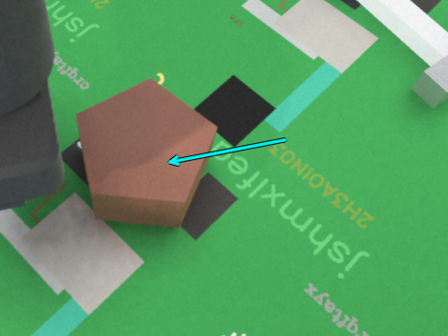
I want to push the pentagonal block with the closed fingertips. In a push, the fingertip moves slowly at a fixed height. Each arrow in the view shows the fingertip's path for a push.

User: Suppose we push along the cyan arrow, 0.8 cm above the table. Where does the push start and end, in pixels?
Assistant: From (284, 139) to (170, 161)

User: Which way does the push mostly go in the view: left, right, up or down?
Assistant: left

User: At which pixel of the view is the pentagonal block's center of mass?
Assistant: (143, 156)

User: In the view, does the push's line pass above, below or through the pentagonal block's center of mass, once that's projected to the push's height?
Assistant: Through it

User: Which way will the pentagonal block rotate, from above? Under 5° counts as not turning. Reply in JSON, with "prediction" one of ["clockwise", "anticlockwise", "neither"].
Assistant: {"prediction": "neither"}
